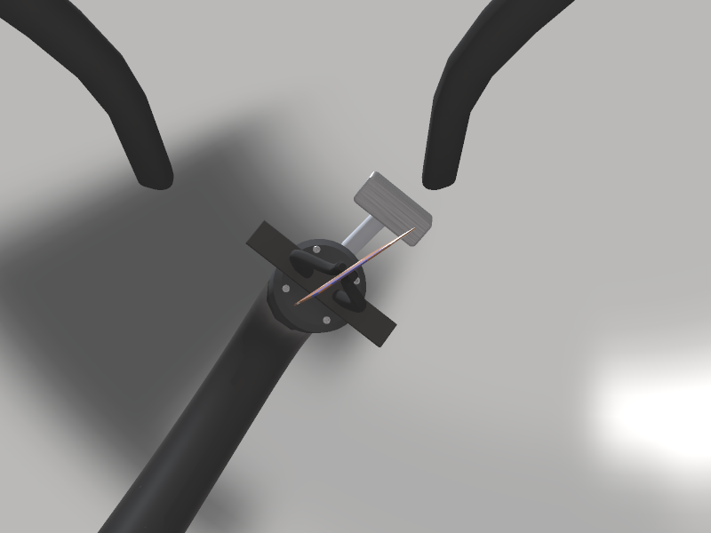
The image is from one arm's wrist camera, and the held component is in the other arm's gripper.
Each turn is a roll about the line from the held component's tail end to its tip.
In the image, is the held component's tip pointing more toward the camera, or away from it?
Toward
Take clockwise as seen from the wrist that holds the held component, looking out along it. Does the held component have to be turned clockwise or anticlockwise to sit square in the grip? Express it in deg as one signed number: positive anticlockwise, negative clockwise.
-18.6
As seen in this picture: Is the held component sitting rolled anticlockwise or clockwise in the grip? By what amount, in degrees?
18.6° clockwise
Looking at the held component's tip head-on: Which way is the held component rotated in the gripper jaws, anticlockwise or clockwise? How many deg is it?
18.6° clockwise
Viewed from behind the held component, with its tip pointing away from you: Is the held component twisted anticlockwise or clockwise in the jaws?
Anticlockwise
